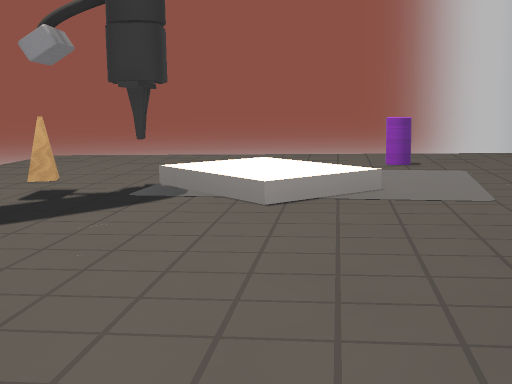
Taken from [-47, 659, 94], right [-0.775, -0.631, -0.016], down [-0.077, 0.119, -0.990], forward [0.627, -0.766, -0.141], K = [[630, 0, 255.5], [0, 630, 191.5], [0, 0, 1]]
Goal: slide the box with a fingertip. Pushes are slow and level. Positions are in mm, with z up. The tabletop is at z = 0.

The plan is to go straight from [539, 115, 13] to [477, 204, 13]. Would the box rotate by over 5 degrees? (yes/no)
yes

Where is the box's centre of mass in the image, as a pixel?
[264, 176]
